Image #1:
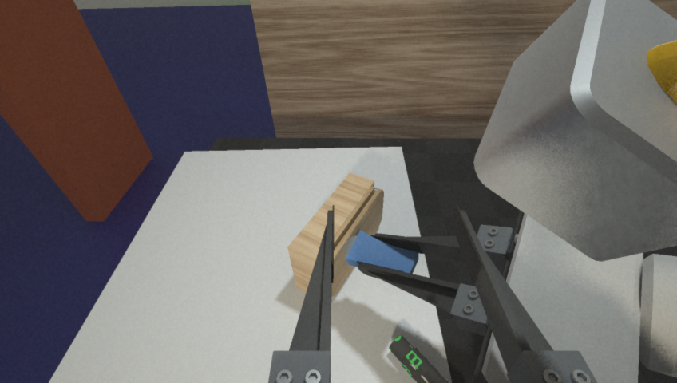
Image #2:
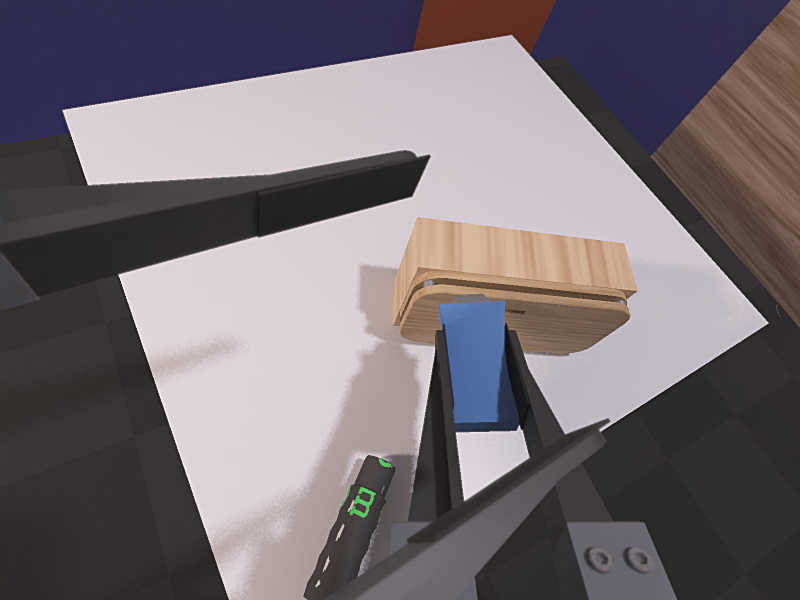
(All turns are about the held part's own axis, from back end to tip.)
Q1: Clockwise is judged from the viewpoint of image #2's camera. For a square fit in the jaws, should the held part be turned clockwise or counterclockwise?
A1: Clockwise
